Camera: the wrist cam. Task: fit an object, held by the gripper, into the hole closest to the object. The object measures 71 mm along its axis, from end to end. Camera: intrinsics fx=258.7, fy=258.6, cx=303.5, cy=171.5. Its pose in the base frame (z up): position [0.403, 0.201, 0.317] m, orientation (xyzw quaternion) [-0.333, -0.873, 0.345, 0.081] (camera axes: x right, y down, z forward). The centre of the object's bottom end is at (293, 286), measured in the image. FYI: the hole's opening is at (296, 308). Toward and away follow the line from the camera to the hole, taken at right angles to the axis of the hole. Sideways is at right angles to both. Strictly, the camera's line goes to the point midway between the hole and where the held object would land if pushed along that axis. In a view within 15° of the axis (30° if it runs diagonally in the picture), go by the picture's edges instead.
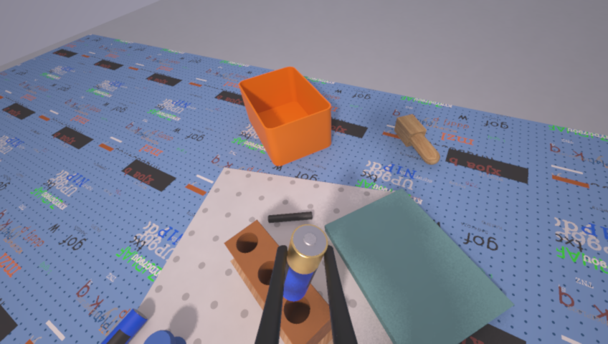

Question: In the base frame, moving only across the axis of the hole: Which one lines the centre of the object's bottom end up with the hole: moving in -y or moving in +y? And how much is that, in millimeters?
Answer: +y, 5.1 mm
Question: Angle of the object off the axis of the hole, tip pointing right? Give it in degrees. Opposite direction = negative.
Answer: -14
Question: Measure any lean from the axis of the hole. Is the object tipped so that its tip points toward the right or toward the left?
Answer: Its tip points toward the left.
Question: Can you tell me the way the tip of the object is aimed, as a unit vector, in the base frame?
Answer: [0.22, -0.13, -0.97]
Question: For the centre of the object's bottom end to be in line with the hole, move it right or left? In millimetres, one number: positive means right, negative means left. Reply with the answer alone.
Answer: -3.5
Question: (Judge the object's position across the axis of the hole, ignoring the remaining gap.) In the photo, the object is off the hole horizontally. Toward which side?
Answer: The right side
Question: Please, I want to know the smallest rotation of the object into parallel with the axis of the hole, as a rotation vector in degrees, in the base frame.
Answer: [7, 13, 0]
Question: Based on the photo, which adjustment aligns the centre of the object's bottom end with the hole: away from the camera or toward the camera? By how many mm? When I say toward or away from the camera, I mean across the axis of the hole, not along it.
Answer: toward, 6.3 mm
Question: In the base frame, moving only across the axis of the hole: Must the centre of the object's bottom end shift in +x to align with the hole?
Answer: yes
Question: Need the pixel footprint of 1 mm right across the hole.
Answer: 1.2
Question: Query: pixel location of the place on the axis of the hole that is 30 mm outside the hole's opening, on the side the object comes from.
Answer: (292, 298)
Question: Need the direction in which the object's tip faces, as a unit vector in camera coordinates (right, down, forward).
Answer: [-0.16, 0.68, 0.71]
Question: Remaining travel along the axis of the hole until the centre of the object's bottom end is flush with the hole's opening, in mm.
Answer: Can't tell exactly from nearly end-on: probably 15 to 40 mm. A look from the side would help.
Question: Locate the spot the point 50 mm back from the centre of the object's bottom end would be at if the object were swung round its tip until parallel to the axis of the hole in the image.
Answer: (283, 259)
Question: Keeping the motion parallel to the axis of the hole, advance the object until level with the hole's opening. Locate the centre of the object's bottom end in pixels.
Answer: (297, 299)
